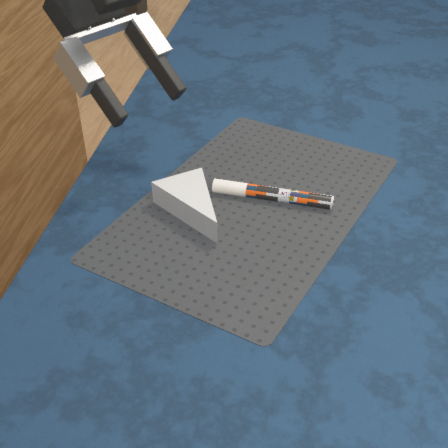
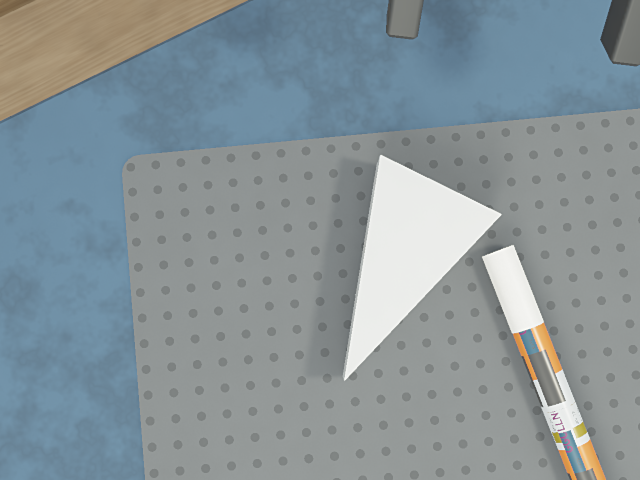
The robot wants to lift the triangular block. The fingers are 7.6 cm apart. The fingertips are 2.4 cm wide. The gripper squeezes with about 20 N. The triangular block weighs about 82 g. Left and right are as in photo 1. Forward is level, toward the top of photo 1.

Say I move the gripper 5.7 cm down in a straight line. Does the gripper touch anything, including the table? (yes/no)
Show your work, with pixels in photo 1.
Path of the gripper's tip: (151, 108) to (155, 151)
Height above the table: 9.0 cm to 3.2 cm
Nothing is in the way.
Answer: no
